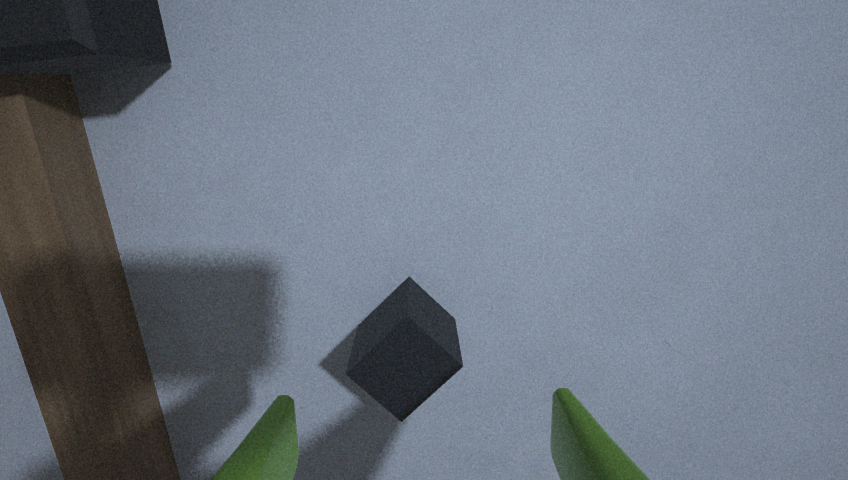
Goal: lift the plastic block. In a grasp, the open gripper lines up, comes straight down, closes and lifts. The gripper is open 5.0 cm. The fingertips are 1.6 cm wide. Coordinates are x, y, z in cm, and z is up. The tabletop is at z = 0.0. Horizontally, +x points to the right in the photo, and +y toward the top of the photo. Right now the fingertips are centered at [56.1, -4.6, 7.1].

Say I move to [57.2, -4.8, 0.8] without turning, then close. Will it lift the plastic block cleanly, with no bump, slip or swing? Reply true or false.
false

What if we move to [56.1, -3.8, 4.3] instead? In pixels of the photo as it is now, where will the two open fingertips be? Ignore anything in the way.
[319, 325] and [525, 320]

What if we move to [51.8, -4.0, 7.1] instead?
[66, 399] and [327, 393]
